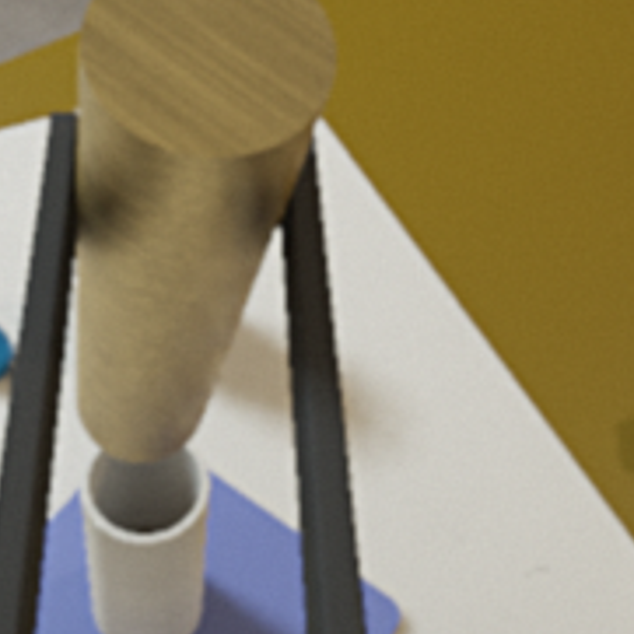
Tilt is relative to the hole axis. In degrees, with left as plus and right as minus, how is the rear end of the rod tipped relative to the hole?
-4°
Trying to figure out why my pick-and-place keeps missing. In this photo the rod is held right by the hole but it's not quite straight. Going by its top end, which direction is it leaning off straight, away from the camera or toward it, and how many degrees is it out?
Toward the camera, 16°
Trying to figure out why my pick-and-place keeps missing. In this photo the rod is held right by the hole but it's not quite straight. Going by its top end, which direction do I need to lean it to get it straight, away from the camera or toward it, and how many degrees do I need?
Away from the camera, 16°
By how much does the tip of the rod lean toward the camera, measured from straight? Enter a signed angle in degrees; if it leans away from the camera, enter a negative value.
-16°
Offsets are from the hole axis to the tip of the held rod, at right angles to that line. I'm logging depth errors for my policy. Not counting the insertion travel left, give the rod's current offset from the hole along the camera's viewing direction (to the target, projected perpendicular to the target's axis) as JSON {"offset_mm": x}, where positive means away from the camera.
{"offset_mm": -4.9}
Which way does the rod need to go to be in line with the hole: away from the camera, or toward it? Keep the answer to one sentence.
It needs to go away from the camera.
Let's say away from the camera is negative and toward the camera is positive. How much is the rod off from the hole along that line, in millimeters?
+4.9 mm
